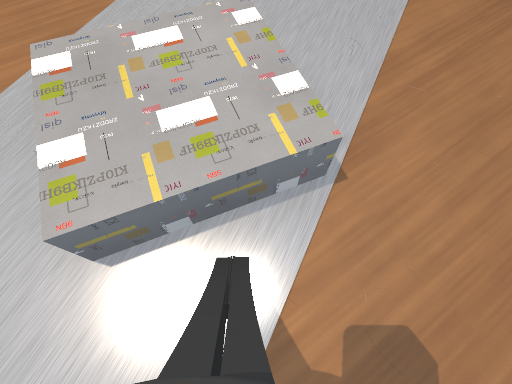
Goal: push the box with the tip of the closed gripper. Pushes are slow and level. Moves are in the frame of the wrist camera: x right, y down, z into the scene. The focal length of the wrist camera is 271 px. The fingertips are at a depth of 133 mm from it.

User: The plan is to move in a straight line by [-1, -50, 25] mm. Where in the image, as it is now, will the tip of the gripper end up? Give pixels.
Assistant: [234, 165]

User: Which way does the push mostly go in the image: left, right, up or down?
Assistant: up

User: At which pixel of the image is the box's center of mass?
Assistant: [179, 110]

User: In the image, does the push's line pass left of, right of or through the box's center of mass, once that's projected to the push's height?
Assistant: Right of it

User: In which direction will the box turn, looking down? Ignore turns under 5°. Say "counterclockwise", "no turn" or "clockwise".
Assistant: counterclockwise
